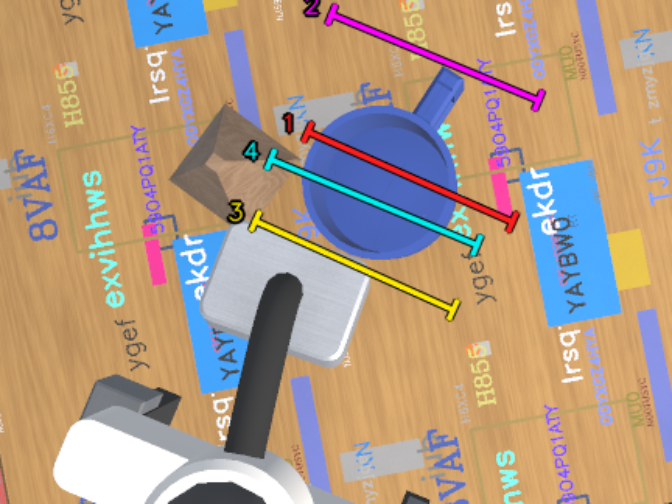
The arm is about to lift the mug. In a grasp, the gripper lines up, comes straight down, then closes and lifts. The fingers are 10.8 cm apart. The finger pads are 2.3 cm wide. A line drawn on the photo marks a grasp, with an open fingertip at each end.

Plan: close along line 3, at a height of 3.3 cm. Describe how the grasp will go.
It slips out as the fingers close.
